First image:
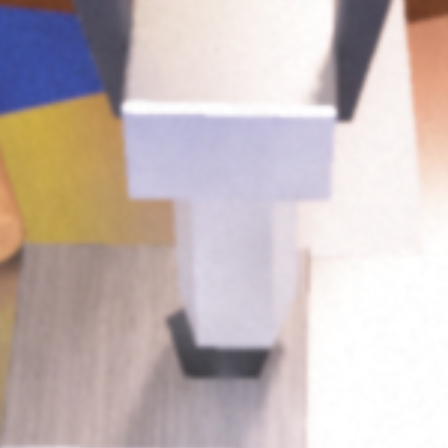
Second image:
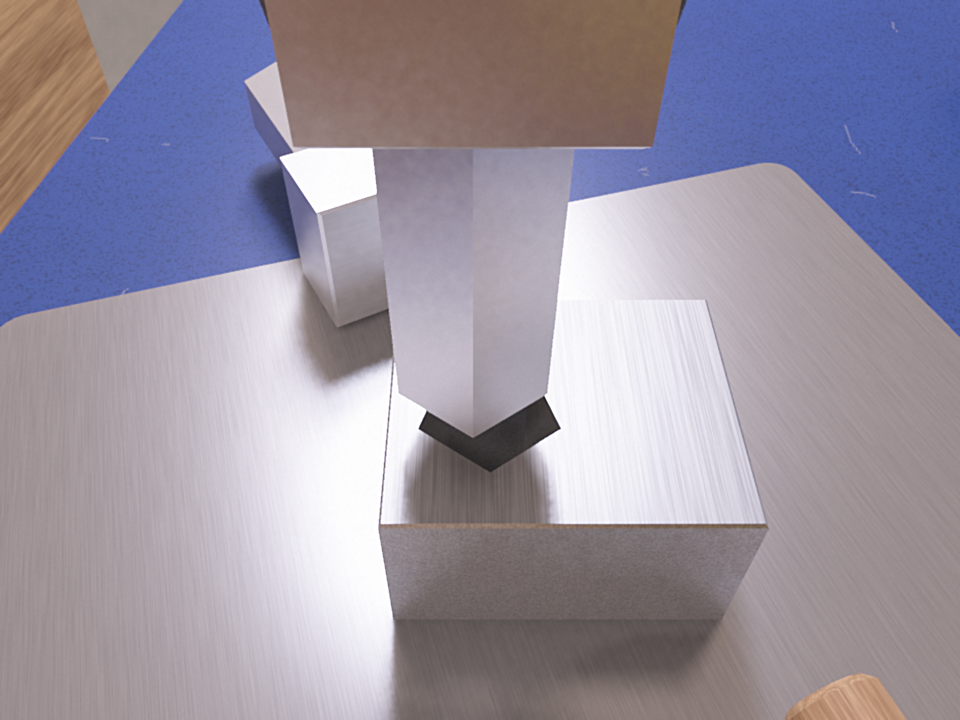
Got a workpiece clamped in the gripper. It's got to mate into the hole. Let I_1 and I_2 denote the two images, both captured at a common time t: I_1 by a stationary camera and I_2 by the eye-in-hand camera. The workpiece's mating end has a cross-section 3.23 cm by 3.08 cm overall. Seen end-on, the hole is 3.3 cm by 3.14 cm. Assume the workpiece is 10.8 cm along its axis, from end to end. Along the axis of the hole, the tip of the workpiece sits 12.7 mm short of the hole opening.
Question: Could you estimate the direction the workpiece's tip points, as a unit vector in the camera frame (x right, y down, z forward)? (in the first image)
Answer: [-0.02, 0.63, 0.78]
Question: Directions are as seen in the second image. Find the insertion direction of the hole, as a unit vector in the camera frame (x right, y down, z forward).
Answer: [0.00, 0.67, 0.74]
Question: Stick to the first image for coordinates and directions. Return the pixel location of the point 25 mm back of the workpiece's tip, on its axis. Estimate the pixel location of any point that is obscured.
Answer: (235, 250)
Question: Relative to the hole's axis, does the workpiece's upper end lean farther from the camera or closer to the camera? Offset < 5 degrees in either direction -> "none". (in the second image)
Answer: none
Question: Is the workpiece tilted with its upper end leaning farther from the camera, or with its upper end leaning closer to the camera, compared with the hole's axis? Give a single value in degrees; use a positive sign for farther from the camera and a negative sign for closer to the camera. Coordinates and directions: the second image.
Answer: -0.9
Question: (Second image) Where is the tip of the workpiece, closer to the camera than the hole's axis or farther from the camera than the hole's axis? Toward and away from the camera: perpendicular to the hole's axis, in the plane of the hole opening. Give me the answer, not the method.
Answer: closer
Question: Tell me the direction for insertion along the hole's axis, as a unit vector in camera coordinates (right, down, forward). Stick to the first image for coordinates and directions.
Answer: [-0.02, 0.62, 0.79]
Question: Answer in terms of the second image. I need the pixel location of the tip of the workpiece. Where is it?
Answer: (472, 377)
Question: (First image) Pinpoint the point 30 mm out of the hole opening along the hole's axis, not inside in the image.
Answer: (221, 271)
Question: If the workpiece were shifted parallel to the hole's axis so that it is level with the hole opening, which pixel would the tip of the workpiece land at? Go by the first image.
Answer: (237, 333)
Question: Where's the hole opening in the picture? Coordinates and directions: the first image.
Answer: (223, 335)
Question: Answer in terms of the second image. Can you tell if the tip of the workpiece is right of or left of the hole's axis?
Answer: left
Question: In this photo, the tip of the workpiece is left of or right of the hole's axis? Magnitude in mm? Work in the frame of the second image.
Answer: 3.8 mm left
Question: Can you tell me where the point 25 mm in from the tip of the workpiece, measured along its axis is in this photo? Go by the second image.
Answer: (472, 297)
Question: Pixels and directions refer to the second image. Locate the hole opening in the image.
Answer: (489, 410)
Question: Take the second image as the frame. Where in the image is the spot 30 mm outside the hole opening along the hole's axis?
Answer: (491, 320)
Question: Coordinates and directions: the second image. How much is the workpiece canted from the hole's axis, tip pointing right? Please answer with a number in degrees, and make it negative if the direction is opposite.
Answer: 0.0
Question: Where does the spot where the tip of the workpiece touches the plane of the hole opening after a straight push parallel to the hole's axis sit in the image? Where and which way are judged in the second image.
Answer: (472, 413)
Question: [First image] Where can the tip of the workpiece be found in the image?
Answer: (236, 306)
